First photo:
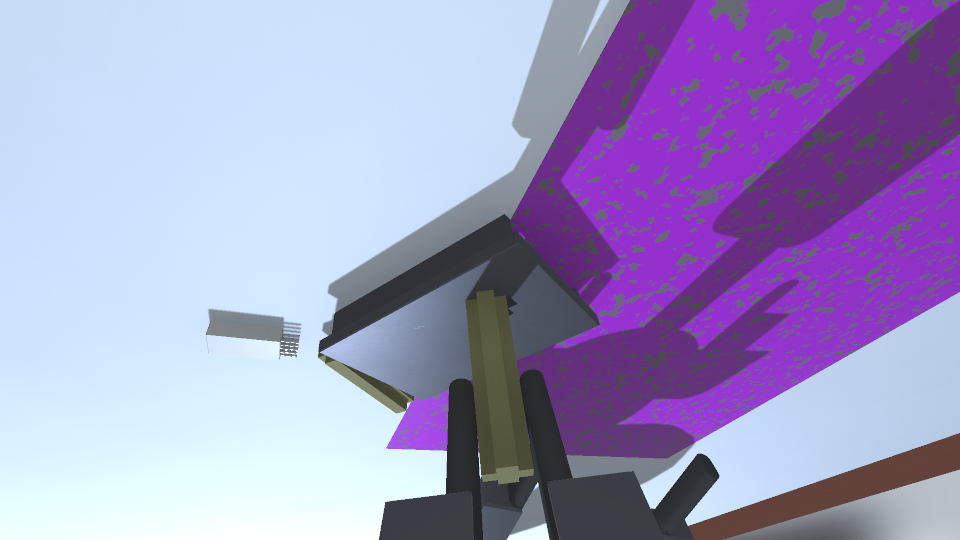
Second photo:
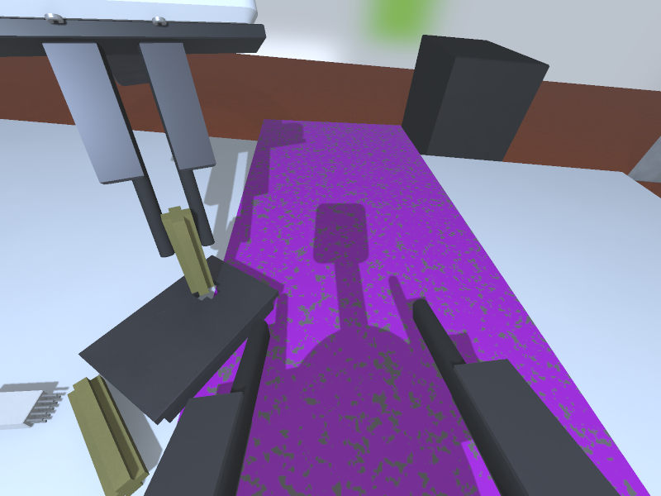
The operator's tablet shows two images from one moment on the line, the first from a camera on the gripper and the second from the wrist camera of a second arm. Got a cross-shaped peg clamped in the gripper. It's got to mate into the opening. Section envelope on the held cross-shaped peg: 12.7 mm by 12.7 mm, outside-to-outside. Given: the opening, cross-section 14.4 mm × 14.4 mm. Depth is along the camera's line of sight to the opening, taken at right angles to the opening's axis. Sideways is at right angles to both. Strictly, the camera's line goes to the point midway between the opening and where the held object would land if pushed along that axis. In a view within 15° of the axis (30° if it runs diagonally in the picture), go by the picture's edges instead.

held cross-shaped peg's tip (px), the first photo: x=486, y=303
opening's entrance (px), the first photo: x=493, y=308
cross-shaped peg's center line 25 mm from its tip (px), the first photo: x=495, y=373
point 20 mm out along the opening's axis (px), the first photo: x=500, y=362
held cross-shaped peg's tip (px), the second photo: x=202, y=286
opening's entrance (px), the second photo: x=207, y=289
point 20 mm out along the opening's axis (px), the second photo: x=198, y=266
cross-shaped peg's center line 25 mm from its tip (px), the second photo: x=191, y=256
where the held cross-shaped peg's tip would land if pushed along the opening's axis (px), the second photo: x=202, y=286
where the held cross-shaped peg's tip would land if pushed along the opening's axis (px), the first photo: x=486, y=302
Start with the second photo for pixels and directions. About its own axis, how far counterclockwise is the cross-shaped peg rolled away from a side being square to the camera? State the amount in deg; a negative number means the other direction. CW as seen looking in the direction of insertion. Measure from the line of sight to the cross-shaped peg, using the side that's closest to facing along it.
-2
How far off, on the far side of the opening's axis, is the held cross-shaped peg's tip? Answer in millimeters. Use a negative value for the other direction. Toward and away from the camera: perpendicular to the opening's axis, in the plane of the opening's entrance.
3
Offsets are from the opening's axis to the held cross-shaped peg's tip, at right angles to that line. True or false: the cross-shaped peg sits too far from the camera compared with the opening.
True
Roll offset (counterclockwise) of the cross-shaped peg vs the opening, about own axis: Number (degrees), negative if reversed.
-31
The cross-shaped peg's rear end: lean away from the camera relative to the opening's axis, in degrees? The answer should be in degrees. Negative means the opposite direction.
0
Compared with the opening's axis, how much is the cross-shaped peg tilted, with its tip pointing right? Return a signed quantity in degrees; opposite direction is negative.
0
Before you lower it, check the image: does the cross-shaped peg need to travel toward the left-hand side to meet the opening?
No
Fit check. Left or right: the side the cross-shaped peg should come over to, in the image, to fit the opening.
Right
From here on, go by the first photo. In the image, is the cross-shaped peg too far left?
Yes
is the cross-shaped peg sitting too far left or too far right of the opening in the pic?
too far left
